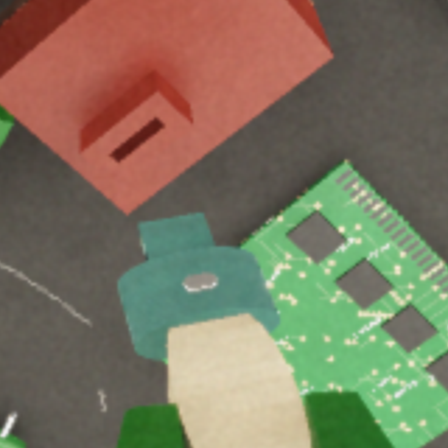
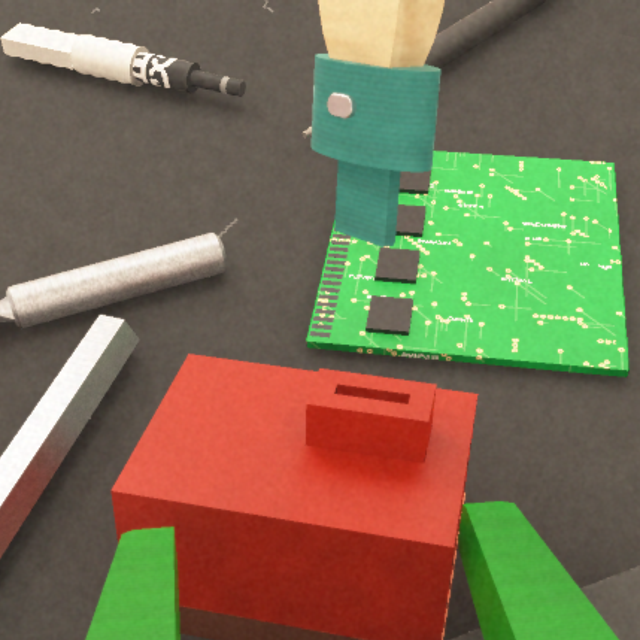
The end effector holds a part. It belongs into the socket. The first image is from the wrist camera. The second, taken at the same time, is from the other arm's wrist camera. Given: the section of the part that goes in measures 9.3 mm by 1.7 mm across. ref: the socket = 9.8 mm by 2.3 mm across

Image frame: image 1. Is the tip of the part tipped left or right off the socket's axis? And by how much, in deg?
8.6° left
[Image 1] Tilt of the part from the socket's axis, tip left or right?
Left
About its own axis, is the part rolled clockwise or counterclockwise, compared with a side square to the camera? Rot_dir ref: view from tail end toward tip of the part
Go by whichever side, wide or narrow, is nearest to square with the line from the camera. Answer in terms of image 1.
Clockwise
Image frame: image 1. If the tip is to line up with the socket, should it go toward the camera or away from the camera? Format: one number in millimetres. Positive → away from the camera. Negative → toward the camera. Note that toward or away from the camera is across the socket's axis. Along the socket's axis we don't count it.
0
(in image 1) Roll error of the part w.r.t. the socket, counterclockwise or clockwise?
Clockwise
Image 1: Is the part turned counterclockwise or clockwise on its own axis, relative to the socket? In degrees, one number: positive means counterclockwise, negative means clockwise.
-39.5
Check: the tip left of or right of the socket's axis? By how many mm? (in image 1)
3 mm right
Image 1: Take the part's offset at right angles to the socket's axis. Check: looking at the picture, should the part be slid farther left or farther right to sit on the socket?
Farther left
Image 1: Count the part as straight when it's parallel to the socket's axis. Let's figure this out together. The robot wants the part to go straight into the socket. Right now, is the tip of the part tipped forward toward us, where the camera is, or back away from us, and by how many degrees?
Forward toward us, 9.9 degrees.
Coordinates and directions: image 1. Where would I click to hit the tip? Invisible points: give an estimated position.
(170, 222)
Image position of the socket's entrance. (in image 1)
(136, 140)
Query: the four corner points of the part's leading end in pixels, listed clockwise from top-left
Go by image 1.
(138, 223), (201, 212), (200, 220), (139, 231)
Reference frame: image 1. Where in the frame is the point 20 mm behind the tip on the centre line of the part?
(207, 331)
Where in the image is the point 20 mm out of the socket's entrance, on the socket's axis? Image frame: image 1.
(144, 216)
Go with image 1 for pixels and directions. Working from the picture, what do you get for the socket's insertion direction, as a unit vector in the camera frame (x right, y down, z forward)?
[-0.11, -0.63, 0.77]
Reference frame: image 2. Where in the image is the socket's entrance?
(372, 394)
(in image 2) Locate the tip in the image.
(363, 238)
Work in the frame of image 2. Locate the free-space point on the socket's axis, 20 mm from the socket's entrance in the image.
(380, 259)
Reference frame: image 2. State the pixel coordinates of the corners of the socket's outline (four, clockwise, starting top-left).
(337, 384), (410, 394), (408, 404), (333, 393)
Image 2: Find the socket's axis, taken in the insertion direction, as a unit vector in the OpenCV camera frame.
[-0.01, 0.80, 0.60]
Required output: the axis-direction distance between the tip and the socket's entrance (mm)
21
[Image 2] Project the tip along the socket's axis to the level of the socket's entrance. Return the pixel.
(356, 381)
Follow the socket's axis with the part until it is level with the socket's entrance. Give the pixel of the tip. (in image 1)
(159, 140)
